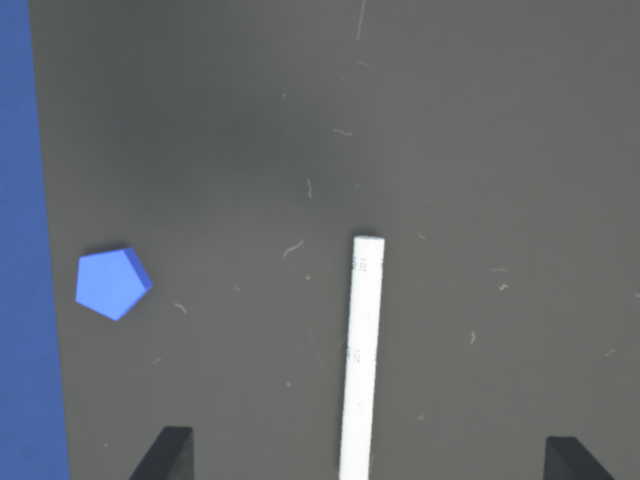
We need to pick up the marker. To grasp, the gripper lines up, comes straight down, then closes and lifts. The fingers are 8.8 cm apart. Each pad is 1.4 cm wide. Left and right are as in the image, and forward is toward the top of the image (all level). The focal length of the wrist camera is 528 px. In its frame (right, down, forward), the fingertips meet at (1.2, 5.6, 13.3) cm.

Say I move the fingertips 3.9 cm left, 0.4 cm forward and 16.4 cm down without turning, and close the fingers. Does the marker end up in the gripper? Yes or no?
No

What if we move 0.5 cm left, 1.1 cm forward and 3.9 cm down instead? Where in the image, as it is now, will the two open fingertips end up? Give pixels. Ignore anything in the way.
(208, 361) and (480, 367)

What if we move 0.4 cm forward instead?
(194, 441) and (543, 451)
